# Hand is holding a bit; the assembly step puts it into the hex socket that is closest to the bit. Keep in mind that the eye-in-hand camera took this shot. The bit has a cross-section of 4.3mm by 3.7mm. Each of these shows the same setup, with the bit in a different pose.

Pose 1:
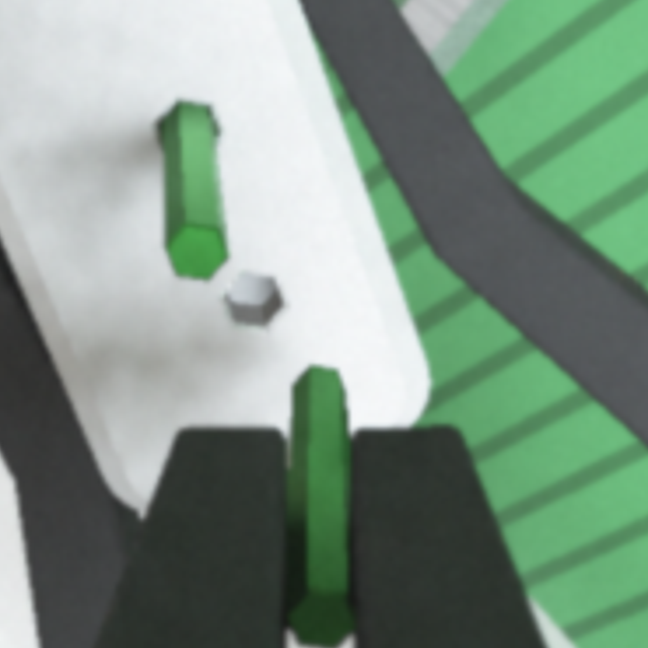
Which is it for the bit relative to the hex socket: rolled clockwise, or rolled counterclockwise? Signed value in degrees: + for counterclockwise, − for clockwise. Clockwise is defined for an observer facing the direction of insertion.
+1.4
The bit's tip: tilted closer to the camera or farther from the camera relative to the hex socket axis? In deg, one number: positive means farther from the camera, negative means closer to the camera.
+3.5
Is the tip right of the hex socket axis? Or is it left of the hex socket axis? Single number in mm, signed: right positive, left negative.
+4
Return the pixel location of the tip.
(319, 387)

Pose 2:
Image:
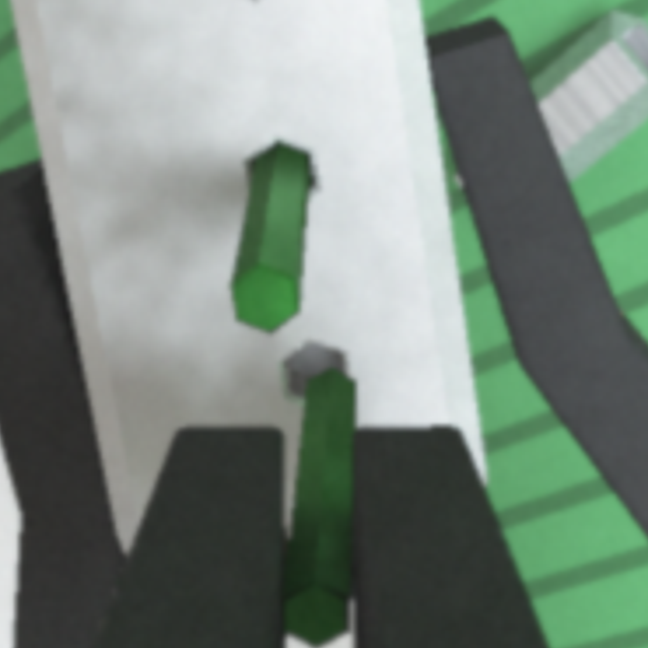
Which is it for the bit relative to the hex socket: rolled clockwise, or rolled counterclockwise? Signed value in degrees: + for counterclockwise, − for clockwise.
-8.5
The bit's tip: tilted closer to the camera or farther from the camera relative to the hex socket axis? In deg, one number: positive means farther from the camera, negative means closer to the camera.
+0.7
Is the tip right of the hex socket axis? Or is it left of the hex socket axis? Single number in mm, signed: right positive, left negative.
+1
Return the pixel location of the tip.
(332, 392)

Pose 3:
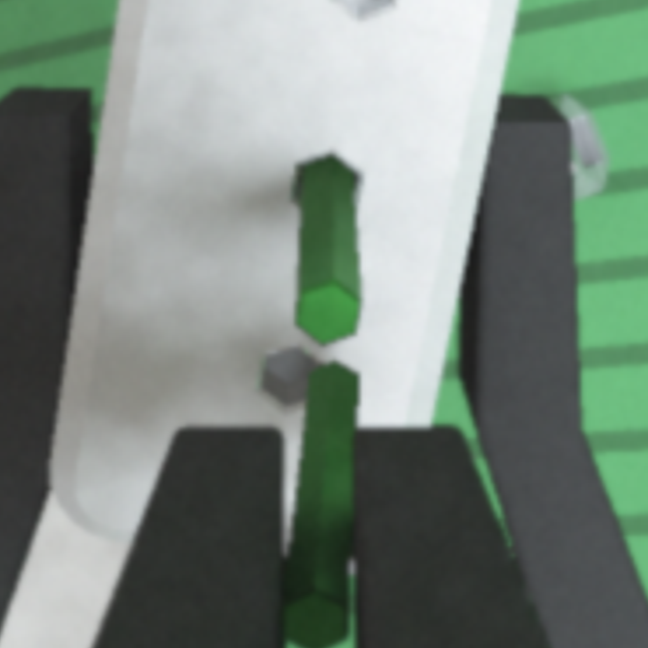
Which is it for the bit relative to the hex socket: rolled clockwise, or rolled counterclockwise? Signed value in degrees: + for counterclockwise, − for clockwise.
+10.4
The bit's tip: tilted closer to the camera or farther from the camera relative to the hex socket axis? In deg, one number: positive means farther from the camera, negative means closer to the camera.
-0.7
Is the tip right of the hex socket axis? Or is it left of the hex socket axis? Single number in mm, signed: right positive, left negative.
+3
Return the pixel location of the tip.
(335, 384)

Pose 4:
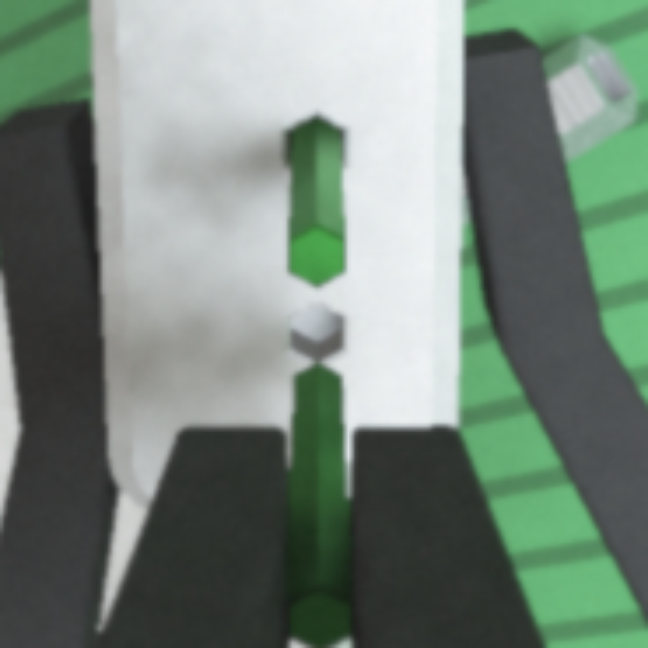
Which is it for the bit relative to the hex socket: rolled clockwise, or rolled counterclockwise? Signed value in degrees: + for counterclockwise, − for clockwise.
0.0
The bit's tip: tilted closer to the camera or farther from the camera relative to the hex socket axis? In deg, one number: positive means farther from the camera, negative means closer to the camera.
0.0
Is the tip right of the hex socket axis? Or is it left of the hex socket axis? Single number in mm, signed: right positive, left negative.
0
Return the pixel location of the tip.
(318, 387)

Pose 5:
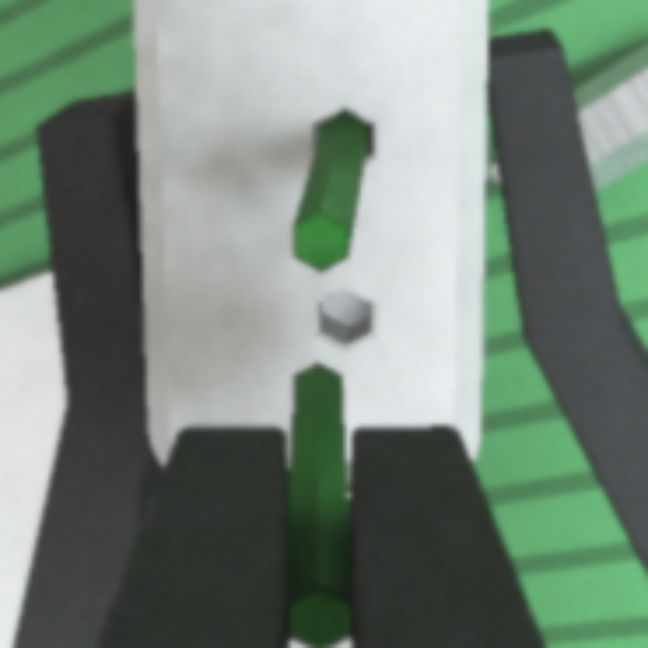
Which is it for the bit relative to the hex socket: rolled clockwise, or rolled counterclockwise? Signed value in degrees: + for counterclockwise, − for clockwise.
0.0
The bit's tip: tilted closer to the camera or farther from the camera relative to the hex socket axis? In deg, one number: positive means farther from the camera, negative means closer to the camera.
+0.9
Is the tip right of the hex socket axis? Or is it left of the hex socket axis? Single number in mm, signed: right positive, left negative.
-1
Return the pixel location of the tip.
(318, 387)
